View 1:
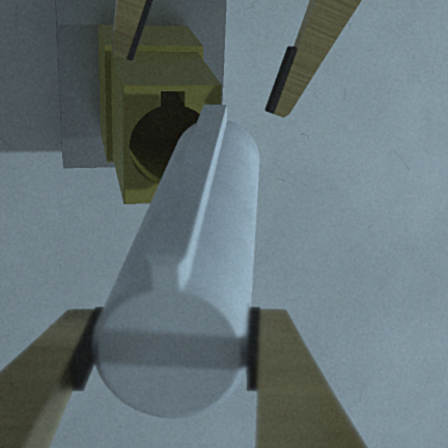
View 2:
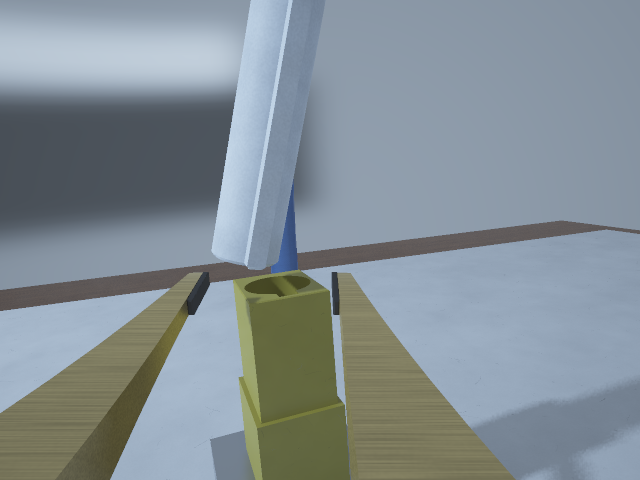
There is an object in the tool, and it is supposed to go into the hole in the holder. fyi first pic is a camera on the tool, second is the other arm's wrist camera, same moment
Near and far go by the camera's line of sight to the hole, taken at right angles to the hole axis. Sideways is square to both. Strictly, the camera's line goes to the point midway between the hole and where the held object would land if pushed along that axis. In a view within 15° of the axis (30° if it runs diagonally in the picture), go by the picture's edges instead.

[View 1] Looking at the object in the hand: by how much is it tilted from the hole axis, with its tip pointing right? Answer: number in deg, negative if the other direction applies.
11
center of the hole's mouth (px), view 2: [277, 284]
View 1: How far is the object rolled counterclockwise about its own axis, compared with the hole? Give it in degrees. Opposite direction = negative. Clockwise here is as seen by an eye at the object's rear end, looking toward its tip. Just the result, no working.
3
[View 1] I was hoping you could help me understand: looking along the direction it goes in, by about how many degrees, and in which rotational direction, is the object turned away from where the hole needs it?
3° counterclockwise
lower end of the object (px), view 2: [244, 258]
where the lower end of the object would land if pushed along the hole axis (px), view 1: [209, 146]
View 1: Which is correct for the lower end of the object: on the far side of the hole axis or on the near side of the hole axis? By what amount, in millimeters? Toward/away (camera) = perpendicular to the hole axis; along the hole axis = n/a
5.4 mm to the far side
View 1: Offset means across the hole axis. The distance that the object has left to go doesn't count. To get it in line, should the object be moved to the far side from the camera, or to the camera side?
To the camera side, 5.4 mm.
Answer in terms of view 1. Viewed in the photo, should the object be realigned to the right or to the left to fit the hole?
Left
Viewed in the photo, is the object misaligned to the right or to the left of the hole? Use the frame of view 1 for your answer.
Right
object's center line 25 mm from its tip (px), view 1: [211, 184]
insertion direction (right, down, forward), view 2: [0.07, 0.98, 0.17]
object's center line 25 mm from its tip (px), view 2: [256, 192]
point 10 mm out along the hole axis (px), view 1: [177, 157]
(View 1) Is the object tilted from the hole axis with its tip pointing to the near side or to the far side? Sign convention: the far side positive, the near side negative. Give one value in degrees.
10
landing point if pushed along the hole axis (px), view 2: [248, 288]
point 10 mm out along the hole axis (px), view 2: [275, 259]
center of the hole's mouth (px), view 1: [172, 146]
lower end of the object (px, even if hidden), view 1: [217, 159]
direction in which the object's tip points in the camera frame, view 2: [-0.19, 0.97, 0.15]
